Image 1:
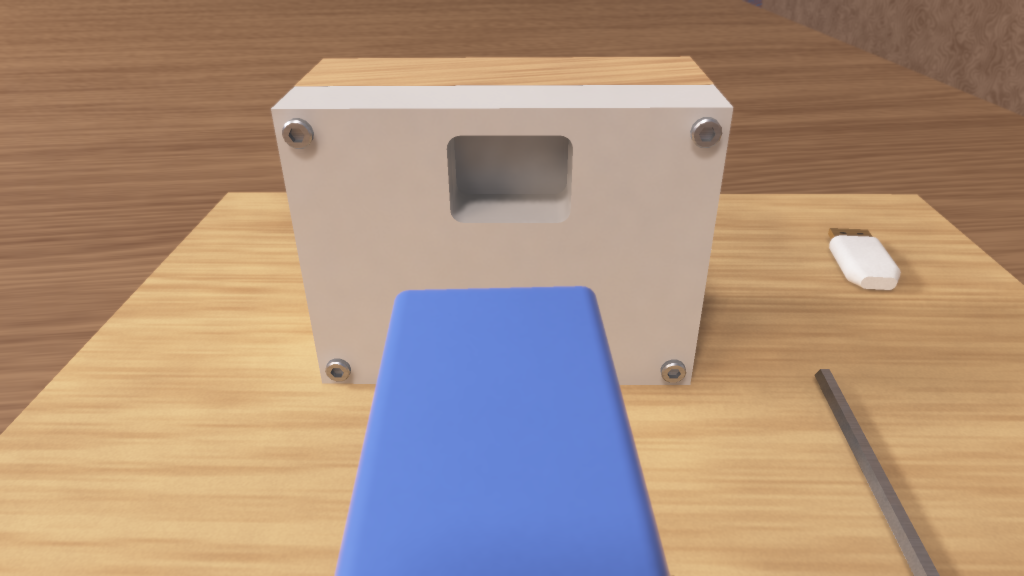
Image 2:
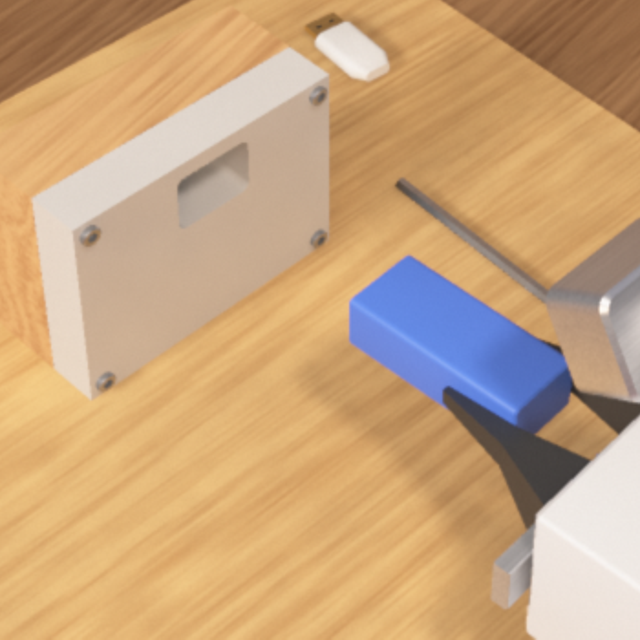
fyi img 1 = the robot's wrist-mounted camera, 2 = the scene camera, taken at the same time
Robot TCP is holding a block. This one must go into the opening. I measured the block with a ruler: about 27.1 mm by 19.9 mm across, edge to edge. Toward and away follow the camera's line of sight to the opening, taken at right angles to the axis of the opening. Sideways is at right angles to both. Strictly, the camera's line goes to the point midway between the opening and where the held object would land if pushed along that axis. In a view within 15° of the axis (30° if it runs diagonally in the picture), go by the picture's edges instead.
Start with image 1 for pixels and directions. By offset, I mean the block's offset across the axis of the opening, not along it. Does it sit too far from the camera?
No.

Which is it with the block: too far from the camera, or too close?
Too close to the camera, 5.9 mm.

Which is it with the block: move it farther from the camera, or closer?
Move it farther from the camera, 5.9 mm.

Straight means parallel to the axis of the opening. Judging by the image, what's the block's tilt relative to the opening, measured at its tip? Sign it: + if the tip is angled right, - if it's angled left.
-3°

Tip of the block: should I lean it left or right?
Right.

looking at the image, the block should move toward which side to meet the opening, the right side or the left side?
the right side
